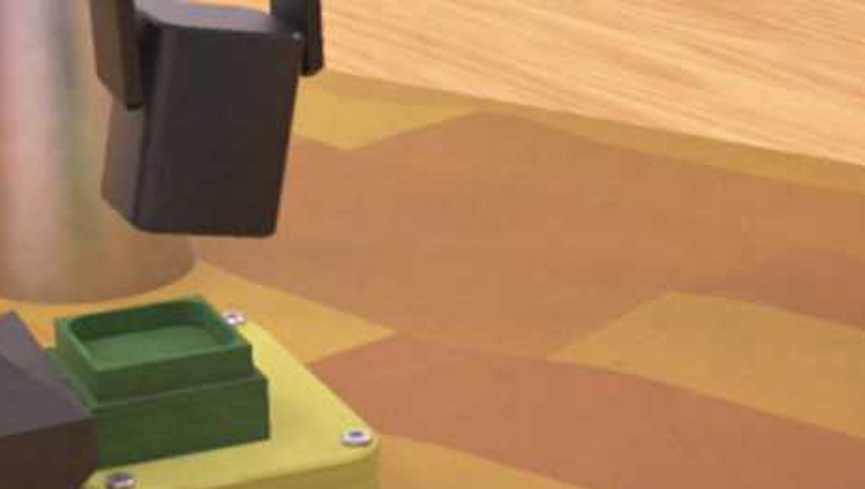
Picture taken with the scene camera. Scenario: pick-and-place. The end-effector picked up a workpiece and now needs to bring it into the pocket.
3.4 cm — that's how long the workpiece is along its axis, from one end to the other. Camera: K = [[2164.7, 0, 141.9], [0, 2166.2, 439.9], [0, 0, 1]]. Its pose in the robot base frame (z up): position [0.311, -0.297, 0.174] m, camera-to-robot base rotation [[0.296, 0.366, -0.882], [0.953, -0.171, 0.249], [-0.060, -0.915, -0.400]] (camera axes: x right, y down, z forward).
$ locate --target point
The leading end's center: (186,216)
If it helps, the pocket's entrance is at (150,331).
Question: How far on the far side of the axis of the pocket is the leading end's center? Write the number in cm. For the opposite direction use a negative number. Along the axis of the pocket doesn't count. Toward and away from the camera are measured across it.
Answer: -2.11
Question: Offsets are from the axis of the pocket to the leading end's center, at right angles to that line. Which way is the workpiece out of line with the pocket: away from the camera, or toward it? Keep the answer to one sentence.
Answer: It is out of line toward the camera.
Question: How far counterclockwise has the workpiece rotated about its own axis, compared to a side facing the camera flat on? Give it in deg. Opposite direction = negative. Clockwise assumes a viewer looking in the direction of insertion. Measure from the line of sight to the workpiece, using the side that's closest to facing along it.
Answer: +20
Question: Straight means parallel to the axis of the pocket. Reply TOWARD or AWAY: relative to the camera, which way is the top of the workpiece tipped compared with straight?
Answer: AWAY
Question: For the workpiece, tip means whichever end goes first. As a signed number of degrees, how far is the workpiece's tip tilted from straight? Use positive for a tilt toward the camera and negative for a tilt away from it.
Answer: +4°
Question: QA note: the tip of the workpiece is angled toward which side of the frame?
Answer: Left
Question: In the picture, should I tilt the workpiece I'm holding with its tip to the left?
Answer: No
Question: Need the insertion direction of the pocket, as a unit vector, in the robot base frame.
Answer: [0.00, 0.00, -1.00]
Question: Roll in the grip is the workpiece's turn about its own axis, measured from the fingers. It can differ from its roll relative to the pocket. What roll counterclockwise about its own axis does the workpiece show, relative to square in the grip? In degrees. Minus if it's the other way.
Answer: 0
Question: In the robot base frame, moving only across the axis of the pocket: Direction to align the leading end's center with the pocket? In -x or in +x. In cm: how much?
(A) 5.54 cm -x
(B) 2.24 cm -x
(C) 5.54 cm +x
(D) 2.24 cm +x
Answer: B
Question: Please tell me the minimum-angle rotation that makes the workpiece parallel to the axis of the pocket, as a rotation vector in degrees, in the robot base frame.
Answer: [11, 0, 0]
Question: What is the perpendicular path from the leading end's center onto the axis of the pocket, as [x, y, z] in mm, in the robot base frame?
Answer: [-22.4, -1.0, 0.0]
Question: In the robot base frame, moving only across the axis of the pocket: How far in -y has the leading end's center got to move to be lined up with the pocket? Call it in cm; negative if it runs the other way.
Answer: +0.10
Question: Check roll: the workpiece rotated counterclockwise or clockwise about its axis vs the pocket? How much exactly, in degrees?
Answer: 0°
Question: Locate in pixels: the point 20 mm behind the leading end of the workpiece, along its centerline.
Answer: (202,98)
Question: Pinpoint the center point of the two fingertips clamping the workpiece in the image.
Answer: (210,83)
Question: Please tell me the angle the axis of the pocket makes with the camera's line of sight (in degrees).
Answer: 69
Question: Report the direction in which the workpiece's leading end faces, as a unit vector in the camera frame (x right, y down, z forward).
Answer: [-0.13, 0.93, 0.34]
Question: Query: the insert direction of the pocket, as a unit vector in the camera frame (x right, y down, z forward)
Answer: [0.06, 0.91, 0.40]
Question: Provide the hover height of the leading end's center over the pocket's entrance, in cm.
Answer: 2.81
